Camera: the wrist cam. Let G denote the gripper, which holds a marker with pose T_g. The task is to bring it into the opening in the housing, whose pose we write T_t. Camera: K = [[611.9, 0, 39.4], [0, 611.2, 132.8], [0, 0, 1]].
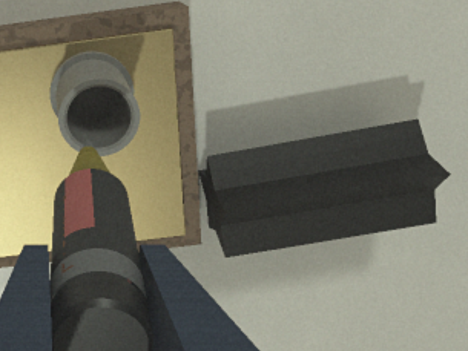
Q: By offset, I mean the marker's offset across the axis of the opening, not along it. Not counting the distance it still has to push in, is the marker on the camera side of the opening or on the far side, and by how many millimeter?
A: On the far side, 6.1 mm.
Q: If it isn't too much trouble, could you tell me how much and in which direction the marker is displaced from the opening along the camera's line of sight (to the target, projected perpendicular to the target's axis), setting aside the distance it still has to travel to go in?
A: 6.1 mm away from the camera
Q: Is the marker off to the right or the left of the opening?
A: It's off to the left.
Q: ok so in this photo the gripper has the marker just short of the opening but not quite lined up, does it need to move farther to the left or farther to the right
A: farther to the right
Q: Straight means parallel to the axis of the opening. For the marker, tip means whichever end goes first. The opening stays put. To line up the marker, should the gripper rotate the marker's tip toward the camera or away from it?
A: Rotate the tip 3° away from the camera.
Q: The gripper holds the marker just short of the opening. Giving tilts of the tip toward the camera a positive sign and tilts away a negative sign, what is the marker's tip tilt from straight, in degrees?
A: +3°
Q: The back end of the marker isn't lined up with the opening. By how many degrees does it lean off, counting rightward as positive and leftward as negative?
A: -4°
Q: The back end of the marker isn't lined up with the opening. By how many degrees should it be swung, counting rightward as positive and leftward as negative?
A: +4°
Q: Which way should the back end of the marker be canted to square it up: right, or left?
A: It should be canted right.
